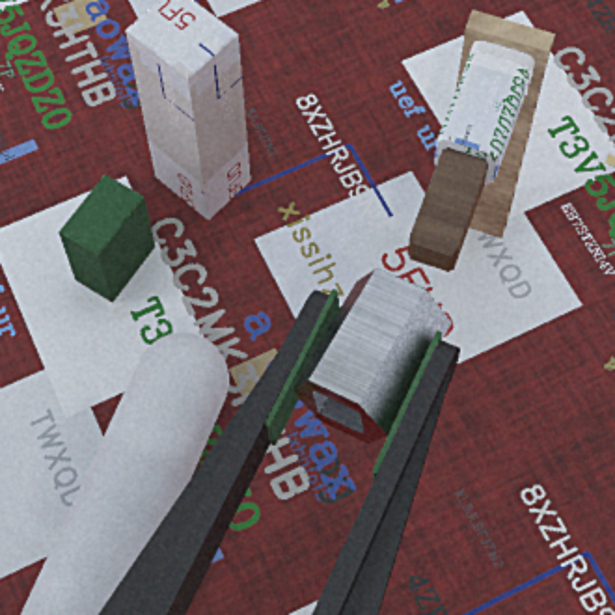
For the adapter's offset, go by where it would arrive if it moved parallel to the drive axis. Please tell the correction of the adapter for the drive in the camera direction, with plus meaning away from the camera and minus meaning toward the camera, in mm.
-4.2 mm
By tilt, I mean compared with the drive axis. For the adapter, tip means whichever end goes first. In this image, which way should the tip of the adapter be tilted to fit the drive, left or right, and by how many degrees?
Left, 9 degrees
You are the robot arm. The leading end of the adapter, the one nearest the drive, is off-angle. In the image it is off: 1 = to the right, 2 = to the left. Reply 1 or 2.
1
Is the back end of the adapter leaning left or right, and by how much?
Left, 9°
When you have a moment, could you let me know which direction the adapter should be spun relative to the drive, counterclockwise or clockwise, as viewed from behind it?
Clockwise
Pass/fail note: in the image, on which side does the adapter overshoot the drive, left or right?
Left
